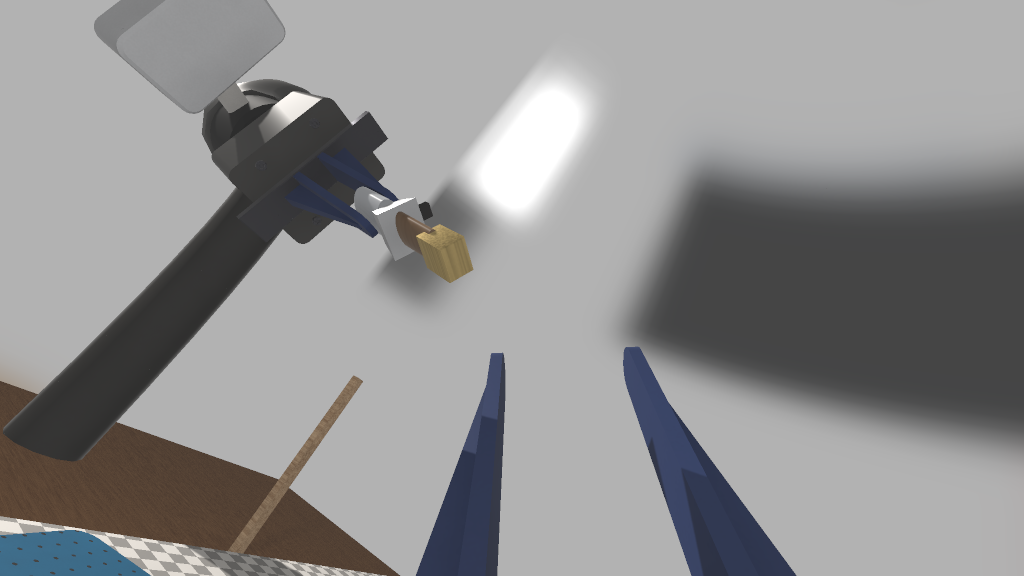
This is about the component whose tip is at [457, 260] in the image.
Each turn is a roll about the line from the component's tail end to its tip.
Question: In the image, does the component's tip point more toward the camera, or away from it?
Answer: Toward

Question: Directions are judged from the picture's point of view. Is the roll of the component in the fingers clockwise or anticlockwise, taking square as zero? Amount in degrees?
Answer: Clockwise, 18°

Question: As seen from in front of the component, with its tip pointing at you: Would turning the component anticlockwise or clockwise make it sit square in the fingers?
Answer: Anticlockwise

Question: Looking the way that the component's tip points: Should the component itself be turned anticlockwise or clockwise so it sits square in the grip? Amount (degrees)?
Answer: Clockwise, 18°

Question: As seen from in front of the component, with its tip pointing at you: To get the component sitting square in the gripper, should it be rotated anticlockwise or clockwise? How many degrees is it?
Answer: Anticlockwise, 18°
